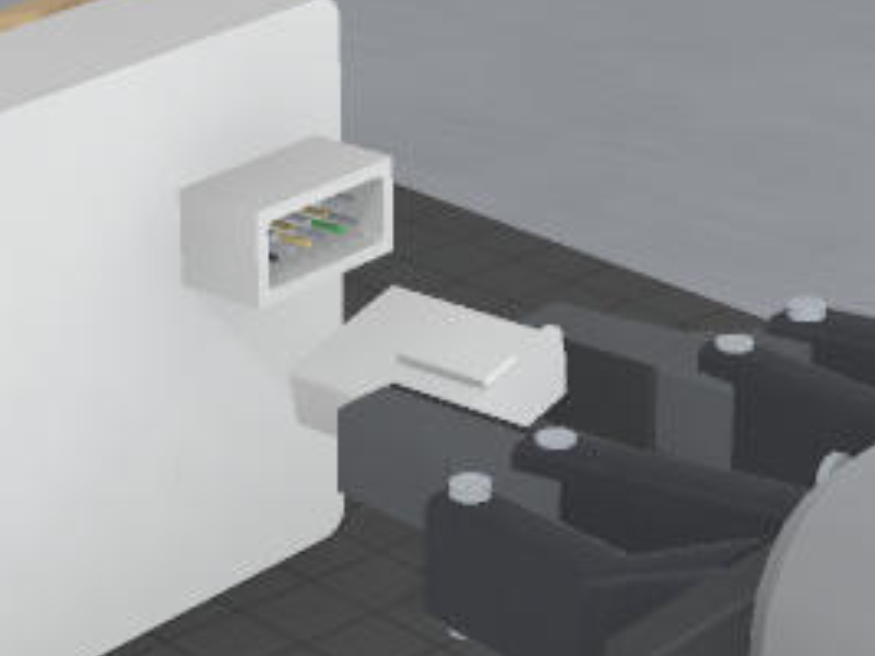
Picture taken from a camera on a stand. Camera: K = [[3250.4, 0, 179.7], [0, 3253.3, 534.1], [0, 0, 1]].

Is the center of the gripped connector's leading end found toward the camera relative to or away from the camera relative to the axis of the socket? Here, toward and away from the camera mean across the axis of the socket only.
away
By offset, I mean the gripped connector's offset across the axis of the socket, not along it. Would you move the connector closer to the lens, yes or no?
Yes
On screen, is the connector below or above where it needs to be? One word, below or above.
below
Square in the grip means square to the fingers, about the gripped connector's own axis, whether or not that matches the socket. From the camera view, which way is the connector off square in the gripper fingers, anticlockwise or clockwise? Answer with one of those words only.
anticlockwise
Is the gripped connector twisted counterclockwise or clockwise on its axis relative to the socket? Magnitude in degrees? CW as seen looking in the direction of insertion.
counterclockwise, 14 degrees
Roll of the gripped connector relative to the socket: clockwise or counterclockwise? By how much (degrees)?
counterclockwise, 14 degrees
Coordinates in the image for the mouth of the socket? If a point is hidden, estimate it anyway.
x=326, y=232
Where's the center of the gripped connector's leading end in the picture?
x=345, y=354
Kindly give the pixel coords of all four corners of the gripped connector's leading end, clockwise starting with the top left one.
x=285, y=369, x=393, y=282, x=403, y=338, x=297, y=426
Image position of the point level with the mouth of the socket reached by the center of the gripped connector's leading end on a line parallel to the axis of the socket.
x=330, y=349
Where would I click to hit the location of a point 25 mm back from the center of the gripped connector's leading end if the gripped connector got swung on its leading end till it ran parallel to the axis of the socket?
x=505, y=406
